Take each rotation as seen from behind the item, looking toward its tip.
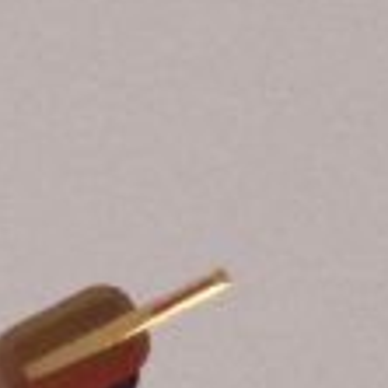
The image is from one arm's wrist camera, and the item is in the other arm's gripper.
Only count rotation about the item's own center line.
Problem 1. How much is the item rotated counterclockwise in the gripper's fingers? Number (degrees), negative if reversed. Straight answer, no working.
-29
